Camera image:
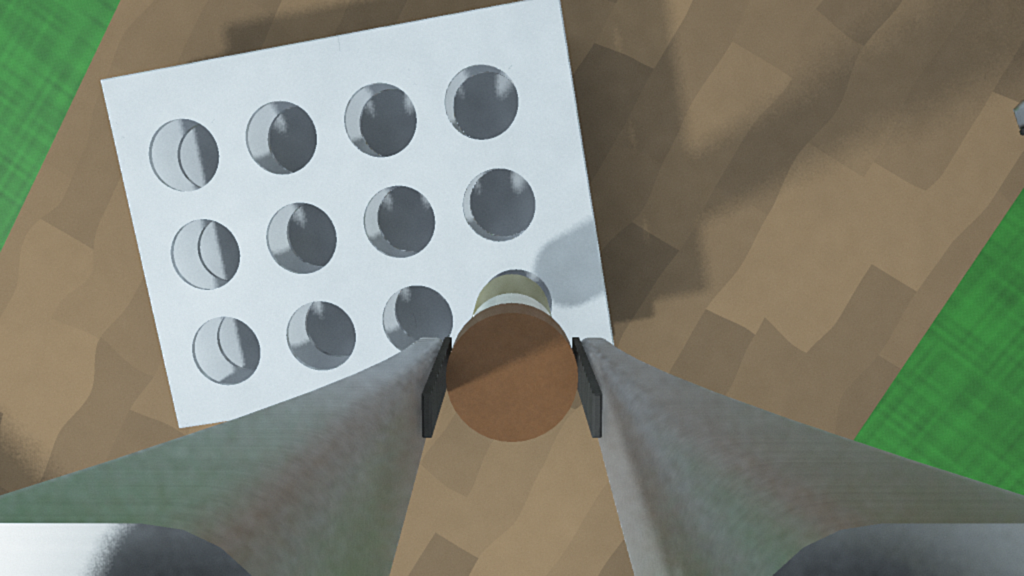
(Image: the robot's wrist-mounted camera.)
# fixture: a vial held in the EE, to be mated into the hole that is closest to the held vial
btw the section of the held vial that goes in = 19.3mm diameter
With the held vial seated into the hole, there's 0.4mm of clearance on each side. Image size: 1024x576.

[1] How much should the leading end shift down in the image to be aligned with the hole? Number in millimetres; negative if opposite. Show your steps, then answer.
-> Leading end at [511, 310], hole at [516, 305]
Gap along the axis ≈ 15.7 mm
Pushed straight in, it lands at [515, 301]
Its miss has a component of 3.8 px up in the image
Scale that way ≈ 3.53 px/mm
Offset = 3.8 / 3.53 = 1.1 mm
So: 1.1
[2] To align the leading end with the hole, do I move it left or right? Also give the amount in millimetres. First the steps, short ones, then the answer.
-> Leading end at [511, 310], hole at [516, 305]
Gap along the axis ≈ 15.7 mm
Pushed straight in, it lands at [515, 301]
Its miss has a component of 0.9 px left
Scale that way ≈ 3.57 px/mm
Offset = 0.9 / 3.57 = 0.3 mm
So: Right, 0.3 mm
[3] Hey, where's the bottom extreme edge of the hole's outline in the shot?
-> [516, 340]
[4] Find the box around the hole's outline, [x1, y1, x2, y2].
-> [480, 269, 552, 340]
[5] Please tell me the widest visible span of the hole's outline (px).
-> 72 px
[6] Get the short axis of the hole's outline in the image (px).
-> 71 px
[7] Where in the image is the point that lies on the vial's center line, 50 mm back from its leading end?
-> [511, 349]
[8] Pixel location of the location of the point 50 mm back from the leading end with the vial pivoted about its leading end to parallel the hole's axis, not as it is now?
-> [497, 350]
